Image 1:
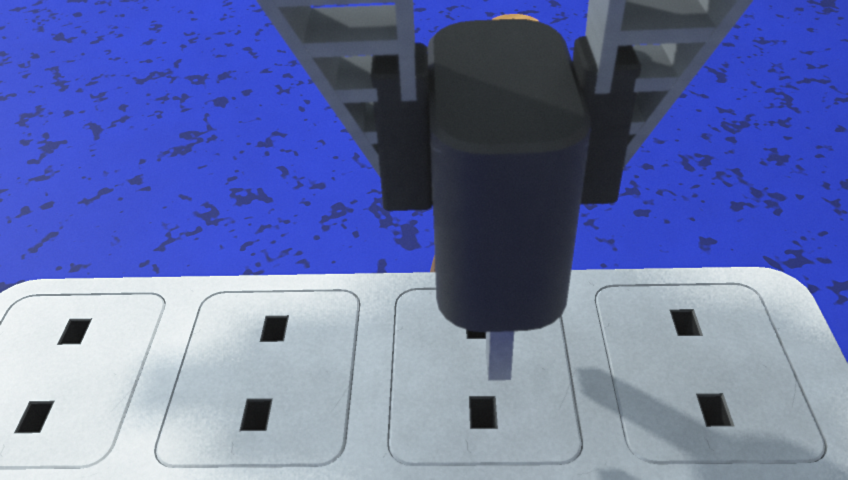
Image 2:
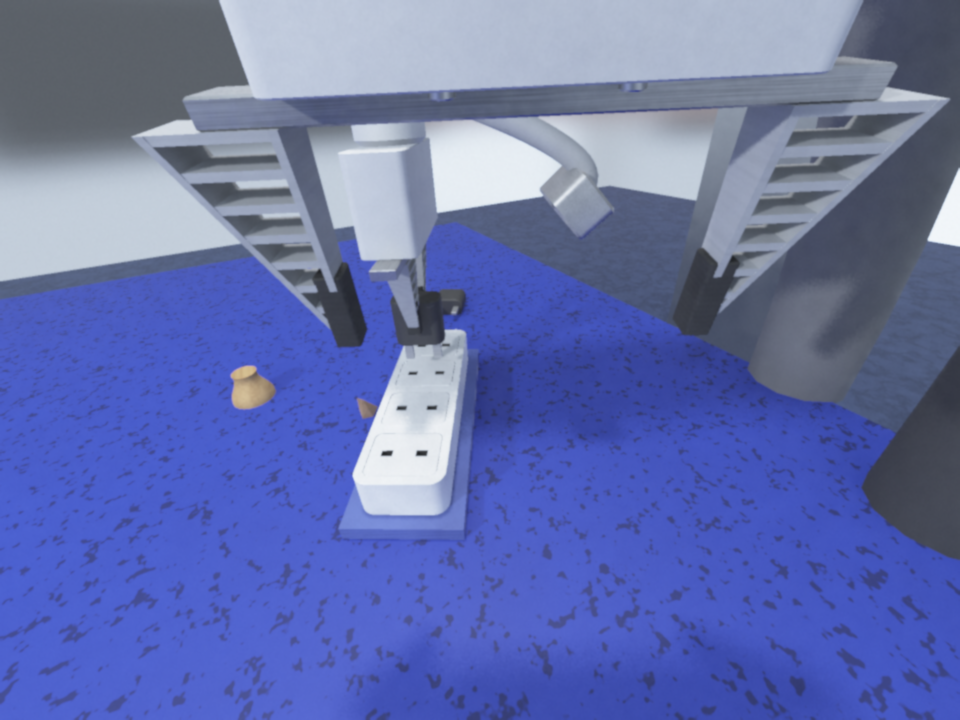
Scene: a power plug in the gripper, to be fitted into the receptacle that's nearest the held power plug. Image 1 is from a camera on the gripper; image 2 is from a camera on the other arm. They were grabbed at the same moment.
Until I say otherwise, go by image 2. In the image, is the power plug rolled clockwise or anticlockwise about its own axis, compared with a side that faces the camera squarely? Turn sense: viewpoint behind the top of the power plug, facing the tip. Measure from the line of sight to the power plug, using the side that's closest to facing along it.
clockwise

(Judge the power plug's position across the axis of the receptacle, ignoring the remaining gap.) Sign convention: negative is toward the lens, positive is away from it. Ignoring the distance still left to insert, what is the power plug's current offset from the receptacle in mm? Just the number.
2.1

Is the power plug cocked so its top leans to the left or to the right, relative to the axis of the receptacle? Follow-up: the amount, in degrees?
0 degrees

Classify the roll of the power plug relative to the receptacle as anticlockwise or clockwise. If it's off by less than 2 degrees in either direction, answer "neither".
neither
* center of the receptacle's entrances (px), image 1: (480, 366)
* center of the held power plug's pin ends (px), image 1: (493, 321)
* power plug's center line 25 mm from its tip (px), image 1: (497, 221)
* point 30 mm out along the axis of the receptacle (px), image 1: (483, 258)
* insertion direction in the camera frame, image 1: [0.04, 0.74, 0.67]
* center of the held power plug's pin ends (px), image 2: (424, 357)
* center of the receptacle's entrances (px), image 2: (426, 372)
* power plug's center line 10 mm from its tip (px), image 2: (423, 347)
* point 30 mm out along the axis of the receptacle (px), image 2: (421, 341)
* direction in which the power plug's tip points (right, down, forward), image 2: [0.05, 0.84, 0.54]
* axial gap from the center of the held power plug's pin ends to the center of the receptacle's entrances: 13.3 mm
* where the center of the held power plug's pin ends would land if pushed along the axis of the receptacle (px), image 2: (426, 371)
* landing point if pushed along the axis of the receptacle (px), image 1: (491, 366)
